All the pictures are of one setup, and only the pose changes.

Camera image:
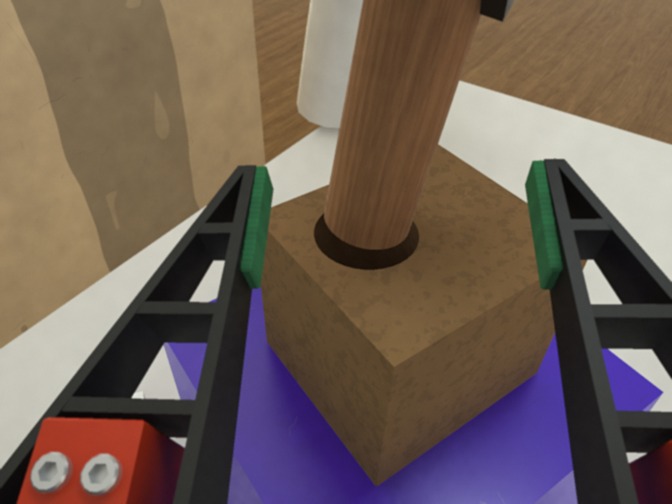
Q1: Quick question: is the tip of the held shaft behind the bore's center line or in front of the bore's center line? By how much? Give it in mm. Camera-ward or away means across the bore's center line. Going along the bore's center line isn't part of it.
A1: 3.1 mm behind

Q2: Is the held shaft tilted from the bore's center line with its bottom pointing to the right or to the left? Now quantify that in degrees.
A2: 8° left

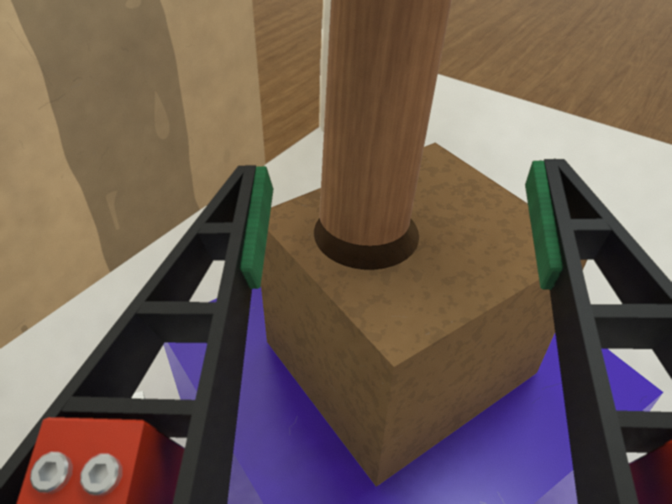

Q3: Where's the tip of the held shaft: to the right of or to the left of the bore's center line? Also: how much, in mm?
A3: 0.9 mm left

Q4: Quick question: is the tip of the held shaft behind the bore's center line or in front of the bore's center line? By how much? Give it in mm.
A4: 2.1 mm in front

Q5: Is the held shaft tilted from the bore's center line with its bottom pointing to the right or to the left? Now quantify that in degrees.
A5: 2° left

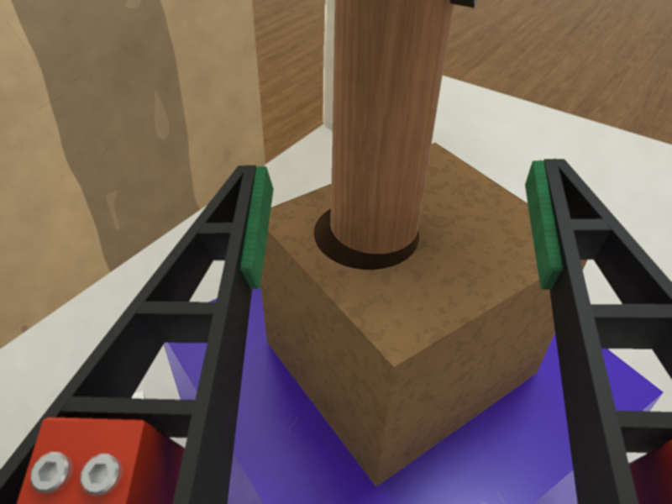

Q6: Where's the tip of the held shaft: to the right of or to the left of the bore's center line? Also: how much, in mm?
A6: 2.2 mm right

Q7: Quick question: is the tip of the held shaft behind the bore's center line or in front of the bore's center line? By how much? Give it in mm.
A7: 1.3 mm behind

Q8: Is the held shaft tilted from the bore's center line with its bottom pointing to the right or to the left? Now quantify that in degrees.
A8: 0°

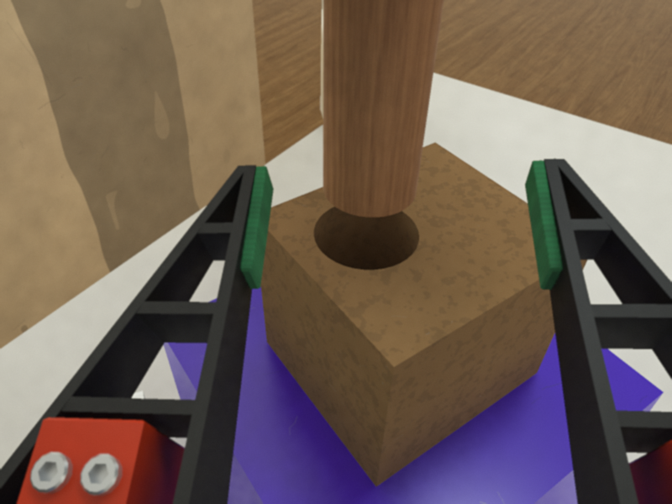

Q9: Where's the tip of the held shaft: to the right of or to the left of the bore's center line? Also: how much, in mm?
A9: 0.0 mm

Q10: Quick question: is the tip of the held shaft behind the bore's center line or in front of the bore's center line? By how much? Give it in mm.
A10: 0.0 mm

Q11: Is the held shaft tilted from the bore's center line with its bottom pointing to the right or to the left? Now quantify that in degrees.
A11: 0°

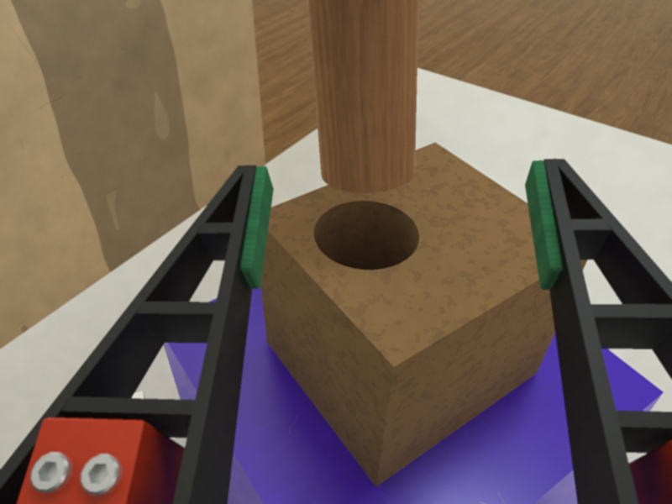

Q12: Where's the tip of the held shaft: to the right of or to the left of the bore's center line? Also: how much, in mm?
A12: 0.9 mm left

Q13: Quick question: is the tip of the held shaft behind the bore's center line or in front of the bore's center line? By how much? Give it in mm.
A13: 2.7 mm behind

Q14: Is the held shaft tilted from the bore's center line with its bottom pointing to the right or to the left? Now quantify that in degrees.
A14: 5° right

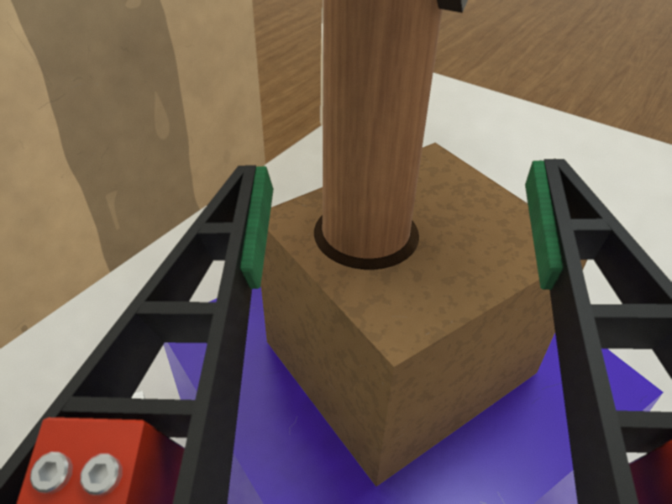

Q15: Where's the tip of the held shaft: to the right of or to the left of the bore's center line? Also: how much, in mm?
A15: 0.2 mm left

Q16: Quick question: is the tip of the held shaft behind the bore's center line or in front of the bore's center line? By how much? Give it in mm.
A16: 0.1 mm in front

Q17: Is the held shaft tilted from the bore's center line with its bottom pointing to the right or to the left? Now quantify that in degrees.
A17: 0°

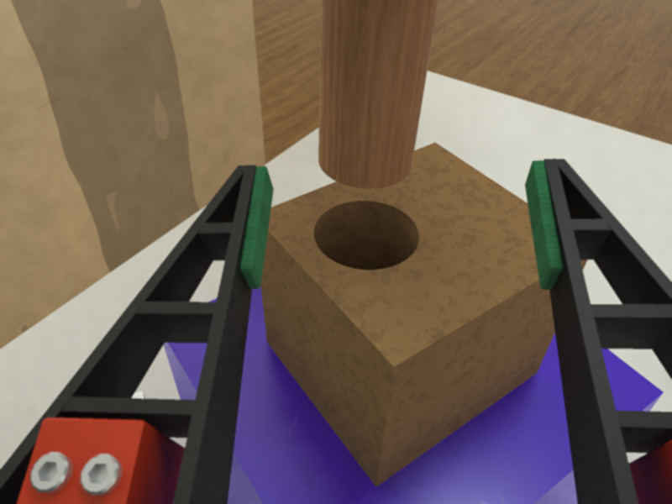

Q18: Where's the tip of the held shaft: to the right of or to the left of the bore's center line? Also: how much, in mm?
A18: 1.8 mm left

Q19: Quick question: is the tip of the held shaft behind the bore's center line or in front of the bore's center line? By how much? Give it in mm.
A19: 4.4 mm behind

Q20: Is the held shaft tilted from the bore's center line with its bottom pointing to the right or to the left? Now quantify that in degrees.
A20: 1° left

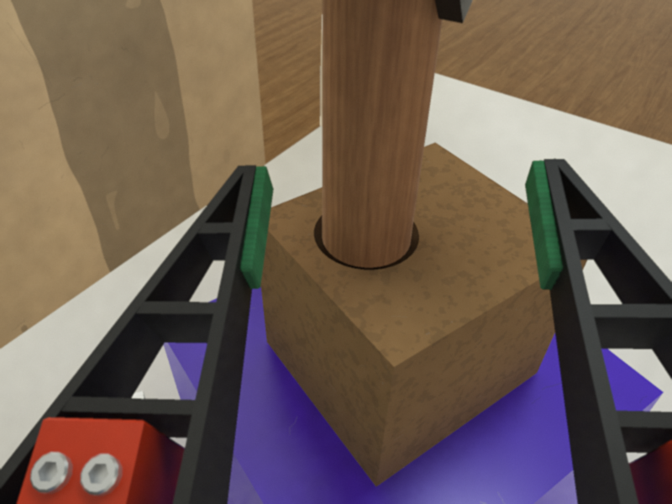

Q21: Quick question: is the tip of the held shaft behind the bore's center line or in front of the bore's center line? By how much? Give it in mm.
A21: 2.7 mm in front

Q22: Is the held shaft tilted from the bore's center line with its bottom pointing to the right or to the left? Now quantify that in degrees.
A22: 0°
